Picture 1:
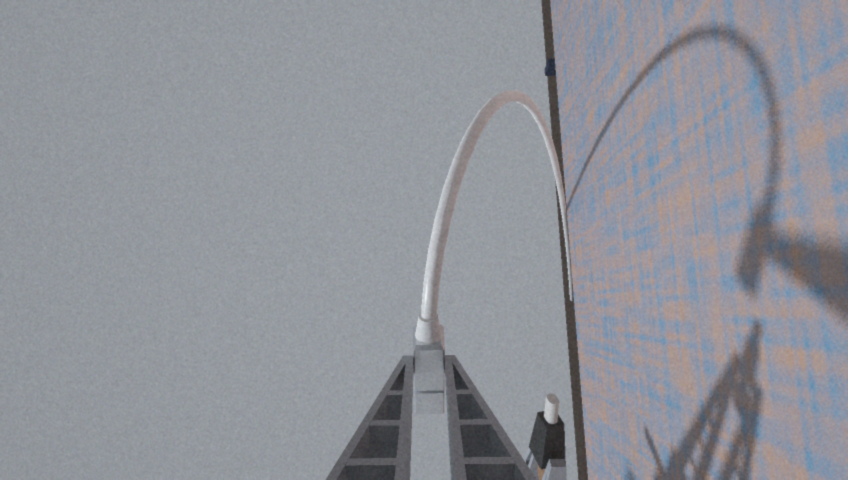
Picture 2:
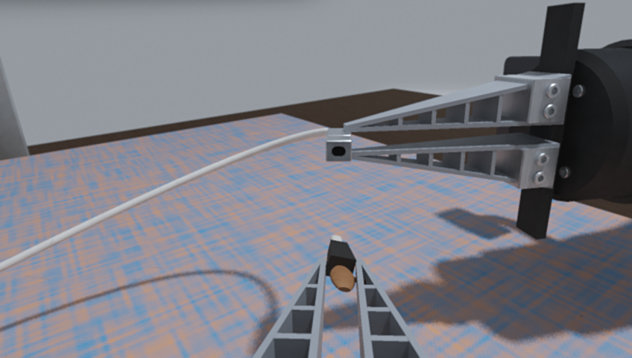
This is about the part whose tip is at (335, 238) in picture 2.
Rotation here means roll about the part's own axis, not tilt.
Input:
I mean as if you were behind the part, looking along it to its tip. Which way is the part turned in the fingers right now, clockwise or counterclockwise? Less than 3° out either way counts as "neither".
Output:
Clockwise
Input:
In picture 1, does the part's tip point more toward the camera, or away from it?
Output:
Toward
